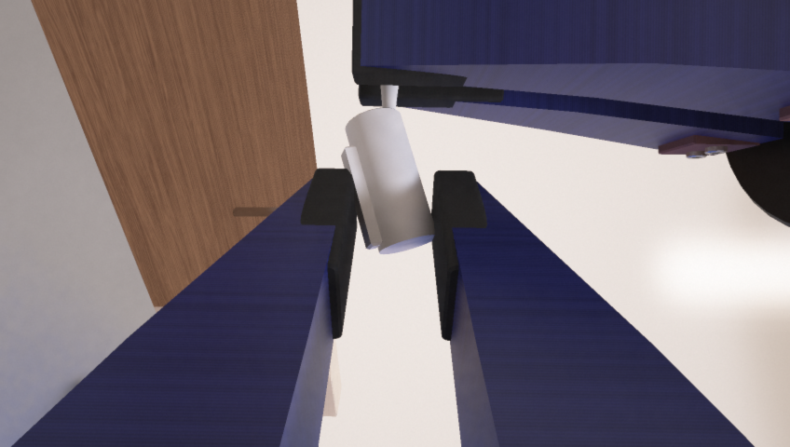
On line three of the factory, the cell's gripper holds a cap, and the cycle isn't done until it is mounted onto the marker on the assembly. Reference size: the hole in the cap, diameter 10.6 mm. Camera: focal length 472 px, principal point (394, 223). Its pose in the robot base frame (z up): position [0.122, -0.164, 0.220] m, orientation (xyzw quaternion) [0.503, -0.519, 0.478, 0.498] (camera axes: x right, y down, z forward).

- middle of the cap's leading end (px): (372, 121)
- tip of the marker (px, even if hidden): (389, 110)
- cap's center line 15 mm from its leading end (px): (390, 183)
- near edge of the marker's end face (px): (389, 109)
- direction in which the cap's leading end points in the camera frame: [-0.27, -0.94, 0.22]
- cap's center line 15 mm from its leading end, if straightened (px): (371, 188)
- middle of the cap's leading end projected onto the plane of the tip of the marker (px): (373, 109)
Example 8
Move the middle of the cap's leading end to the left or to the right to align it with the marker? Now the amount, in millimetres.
3.6 mm right
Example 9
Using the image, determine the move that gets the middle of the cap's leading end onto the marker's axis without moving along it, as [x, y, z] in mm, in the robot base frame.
[-0.1, -1.3, 3.5]
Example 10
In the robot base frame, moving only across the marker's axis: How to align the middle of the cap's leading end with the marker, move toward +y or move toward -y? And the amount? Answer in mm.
1.3 mm -y
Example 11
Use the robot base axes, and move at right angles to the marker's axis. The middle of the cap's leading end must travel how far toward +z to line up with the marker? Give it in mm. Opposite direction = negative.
3.5
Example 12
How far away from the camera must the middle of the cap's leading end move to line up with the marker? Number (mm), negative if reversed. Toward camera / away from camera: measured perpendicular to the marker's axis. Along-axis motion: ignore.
1.0
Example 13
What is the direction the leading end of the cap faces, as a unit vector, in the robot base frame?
[0.93, -0.24, -0.28]
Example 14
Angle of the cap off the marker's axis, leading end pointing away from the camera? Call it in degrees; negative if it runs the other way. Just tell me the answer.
13
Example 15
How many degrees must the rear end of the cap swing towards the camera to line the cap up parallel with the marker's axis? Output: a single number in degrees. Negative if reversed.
-13
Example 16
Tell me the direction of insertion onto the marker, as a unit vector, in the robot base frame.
[1.00, -0.05, 0.01]
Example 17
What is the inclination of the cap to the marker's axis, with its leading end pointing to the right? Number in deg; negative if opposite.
-16
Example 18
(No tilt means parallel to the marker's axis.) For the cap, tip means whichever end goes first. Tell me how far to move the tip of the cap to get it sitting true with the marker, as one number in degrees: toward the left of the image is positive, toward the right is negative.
-16°
